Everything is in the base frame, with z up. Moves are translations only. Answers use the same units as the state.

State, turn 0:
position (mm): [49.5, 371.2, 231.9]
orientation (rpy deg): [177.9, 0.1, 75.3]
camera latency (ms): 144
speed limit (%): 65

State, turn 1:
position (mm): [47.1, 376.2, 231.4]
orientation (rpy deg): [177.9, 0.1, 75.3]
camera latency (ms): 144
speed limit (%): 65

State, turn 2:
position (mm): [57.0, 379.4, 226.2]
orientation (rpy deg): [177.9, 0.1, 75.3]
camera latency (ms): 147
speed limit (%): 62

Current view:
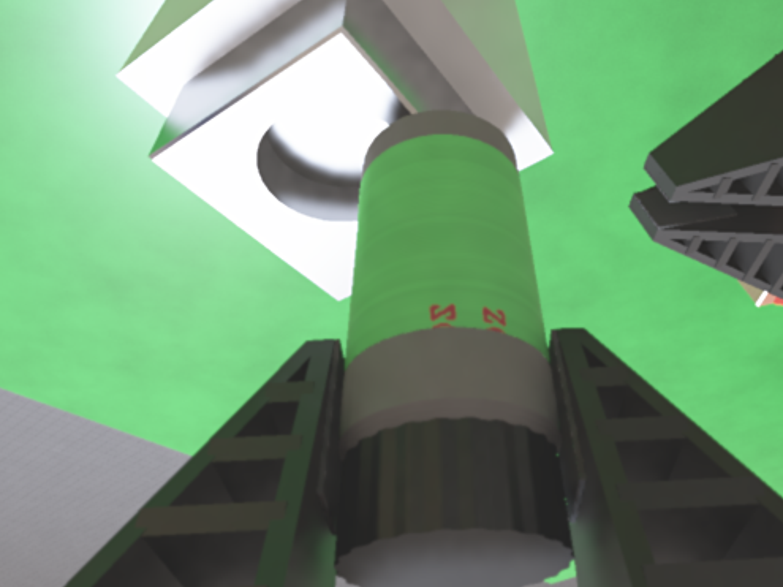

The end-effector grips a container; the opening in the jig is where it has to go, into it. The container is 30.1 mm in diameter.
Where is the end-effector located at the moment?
[57.0, 379.4, 226.2]

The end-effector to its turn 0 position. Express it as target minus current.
[-7.5, -8.2, 5.7]

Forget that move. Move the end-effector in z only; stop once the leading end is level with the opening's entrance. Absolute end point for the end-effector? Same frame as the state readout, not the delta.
[57.0, 379.4, 218.7]
